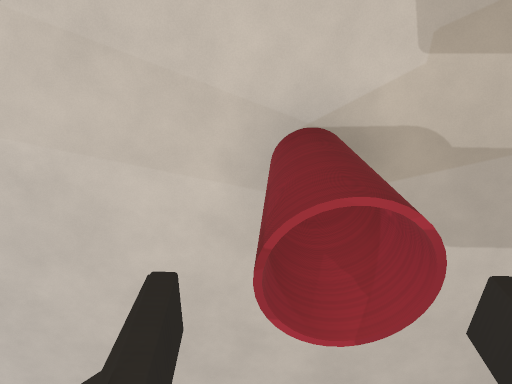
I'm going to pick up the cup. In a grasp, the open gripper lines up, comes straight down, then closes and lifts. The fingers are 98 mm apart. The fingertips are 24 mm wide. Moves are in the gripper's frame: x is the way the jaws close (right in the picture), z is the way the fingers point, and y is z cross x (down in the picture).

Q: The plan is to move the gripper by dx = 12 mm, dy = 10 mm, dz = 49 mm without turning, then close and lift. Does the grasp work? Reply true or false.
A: true

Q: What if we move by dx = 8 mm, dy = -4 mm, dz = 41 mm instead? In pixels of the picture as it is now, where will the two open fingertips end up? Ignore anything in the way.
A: (216, 224) and (446, 228)

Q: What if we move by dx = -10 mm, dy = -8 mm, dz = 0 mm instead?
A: (148, 282) and (453, 286)
